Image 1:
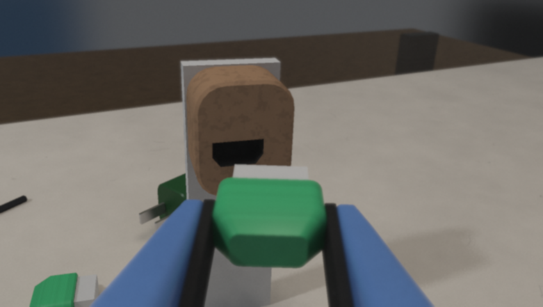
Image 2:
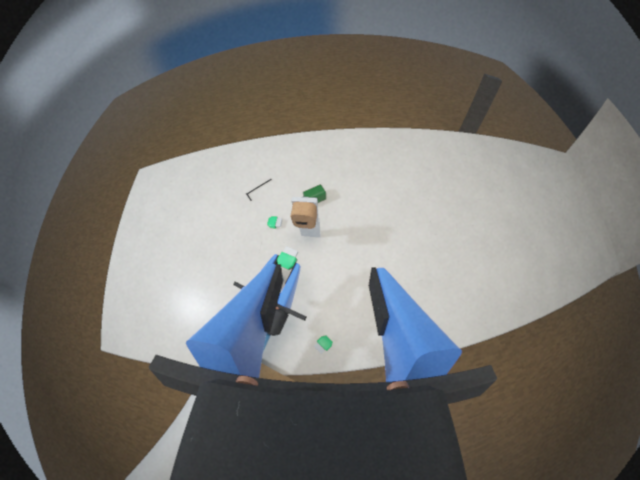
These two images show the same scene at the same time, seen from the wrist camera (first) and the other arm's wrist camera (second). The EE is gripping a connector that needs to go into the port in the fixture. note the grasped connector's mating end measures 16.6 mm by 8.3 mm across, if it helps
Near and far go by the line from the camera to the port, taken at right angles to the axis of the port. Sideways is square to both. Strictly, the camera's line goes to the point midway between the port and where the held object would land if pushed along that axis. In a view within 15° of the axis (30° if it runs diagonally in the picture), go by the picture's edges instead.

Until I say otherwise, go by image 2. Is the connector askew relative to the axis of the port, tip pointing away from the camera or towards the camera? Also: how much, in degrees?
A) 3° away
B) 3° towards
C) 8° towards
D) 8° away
C
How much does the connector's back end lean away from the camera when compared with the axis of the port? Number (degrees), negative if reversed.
8
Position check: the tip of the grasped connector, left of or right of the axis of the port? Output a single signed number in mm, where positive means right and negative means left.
-5.5
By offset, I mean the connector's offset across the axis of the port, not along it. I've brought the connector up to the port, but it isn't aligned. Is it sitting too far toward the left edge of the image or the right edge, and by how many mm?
The left edge, 5.5 mm
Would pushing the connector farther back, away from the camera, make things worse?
No
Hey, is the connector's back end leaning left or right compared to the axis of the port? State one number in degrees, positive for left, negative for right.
16
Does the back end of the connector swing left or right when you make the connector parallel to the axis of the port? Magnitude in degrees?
right, 16°
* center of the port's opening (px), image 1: (238, 153)
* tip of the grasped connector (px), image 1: (270, 180)
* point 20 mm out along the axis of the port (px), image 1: (253, 181)
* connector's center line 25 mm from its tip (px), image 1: (268, 250)
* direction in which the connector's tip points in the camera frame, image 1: [0.02, -0.48, 0.88]
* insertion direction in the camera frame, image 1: [-0.28, -0.41, 0.87]
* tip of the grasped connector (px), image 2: (292, 249)
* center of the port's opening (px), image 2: (301, 223)
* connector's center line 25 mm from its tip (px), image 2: (283, 267)
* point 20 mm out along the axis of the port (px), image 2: (299, 236)
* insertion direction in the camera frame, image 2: [0.11, -0.91, 0.40]
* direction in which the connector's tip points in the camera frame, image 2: [0.40, -0.87, 0.29]
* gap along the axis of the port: 45.0 mm
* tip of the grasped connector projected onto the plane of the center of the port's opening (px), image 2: (298, 218)
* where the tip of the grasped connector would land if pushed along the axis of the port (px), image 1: (230, 115)
